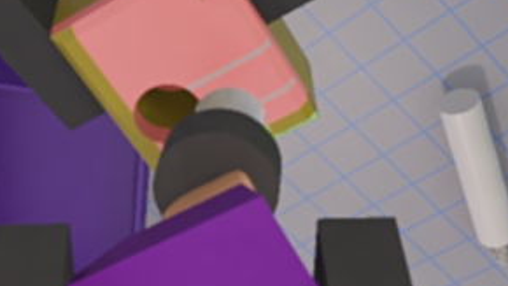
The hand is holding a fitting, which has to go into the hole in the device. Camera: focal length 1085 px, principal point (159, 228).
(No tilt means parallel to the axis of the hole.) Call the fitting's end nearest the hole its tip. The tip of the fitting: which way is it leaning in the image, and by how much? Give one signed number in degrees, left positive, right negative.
-6°
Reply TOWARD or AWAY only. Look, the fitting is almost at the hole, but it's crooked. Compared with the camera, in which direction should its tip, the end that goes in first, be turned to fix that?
TOWARD
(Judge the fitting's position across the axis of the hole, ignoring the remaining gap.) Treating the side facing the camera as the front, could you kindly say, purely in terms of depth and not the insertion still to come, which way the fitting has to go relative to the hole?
Toward the back
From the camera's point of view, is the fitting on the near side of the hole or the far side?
The near side.
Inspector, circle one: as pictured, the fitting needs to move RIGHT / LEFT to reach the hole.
Left
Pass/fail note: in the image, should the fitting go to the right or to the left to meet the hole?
To the left
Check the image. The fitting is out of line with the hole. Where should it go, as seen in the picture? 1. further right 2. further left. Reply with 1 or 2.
2
